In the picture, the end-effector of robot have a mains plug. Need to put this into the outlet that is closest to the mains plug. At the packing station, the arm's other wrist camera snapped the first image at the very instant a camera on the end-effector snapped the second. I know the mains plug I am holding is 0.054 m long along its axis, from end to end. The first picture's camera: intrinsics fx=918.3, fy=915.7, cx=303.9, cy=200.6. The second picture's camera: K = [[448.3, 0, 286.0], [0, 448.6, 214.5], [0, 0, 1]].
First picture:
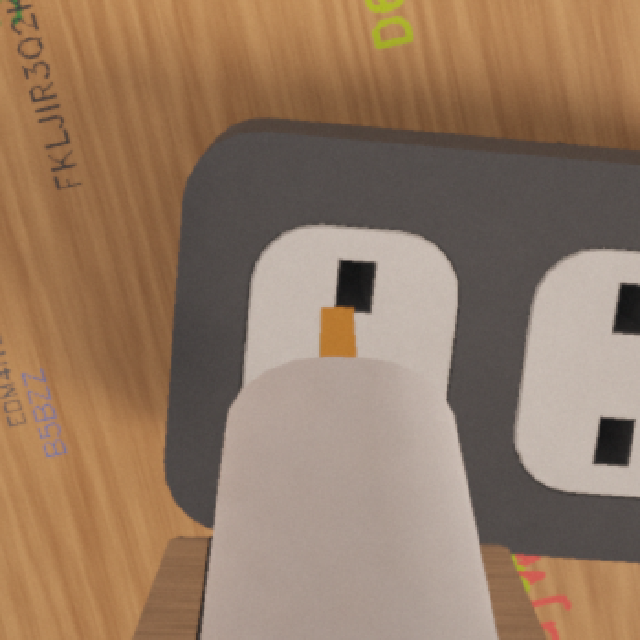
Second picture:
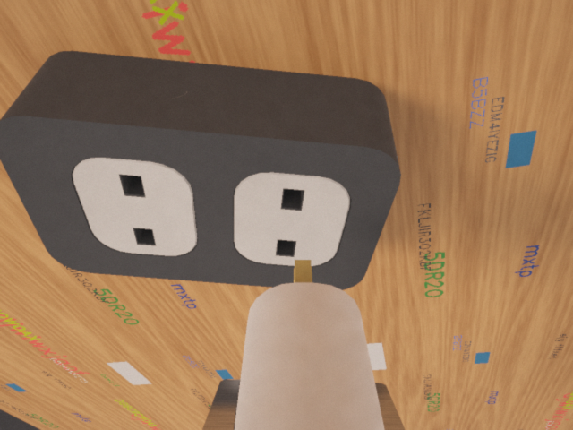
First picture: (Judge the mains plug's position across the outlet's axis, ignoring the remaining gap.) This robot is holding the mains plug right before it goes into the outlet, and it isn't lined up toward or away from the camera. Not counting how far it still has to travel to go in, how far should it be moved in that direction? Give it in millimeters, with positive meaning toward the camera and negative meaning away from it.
-3.4 mm
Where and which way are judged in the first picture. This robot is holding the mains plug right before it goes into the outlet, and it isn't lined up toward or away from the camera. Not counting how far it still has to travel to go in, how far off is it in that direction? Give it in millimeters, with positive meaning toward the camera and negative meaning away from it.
+3.4 mm
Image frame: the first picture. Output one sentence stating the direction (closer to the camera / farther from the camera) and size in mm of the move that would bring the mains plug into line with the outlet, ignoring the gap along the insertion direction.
Move it 3.4 mm farther from the camera.
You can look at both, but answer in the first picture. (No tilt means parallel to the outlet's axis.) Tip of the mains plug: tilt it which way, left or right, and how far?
5° to the left
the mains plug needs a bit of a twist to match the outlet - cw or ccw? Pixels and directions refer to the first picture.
cw
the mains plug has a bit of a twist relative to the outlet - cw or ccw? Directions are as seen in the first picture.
ccw
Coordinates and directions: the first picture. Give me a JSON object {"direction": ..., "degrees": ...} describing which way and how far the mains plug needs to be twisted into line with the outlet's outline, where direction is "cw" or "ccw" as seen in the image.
{"direction": "cw", "degrees": 4}
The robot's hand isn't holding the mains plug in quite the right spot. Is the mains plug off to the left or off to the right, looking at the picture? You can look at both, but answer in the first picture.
It's off to the left.
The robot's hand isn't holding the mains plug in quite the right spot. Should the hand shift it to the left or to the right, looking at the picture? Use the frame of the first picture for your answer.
It should shift it to the right.
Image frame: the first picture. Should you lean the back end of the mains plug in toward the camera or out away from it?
toward
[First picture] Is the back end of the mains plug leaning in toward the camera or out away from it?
away
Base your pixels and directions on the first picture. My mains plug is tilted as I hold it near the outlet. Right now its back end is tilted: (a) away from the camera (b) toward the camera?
a
